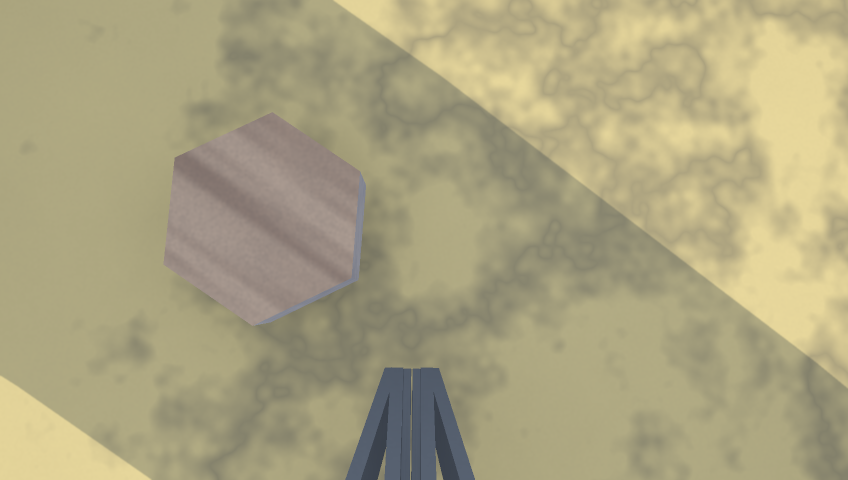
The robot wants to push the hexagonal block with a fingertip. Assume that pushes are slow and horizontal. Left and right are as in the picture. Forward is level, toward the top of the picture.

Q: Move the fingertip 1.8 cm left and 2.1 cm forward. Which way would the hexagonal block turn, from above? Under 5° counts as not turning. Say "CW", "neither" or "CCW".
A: neither
